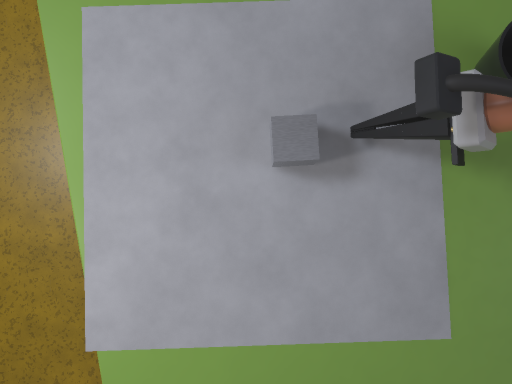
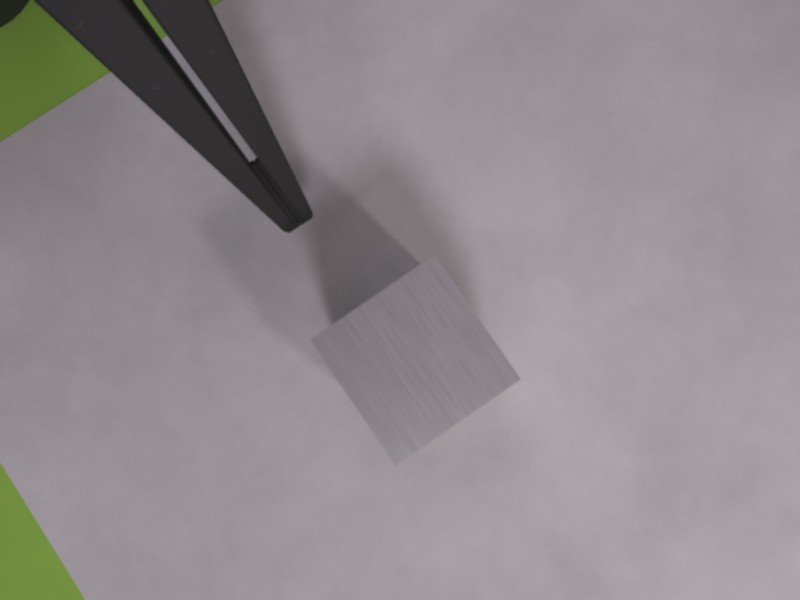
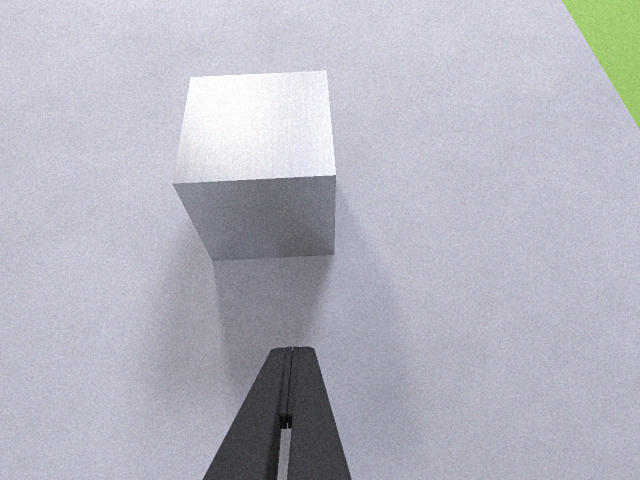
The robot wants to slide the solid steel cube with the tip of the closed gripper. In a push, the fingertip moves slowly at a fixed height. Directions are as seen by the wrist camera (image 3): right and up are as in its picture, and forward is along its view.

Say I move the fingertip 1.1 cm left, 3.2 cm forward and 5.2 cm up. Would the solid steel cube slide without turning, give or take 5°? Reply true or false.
true

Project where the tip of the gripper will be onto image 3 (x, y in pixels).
(270, 197)

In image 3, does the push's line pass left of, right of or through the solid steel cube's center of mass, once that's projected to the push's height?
Through it

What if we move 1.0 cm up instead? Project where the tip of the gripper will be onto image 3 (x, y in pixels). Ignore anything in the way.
(293, 321)

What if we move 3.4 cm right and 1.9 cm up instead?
(401, 292)

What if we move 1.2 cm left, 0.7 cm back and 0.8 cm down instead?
(252, 384)

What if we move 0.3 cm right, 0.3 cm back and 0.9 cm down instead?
(303, 384)
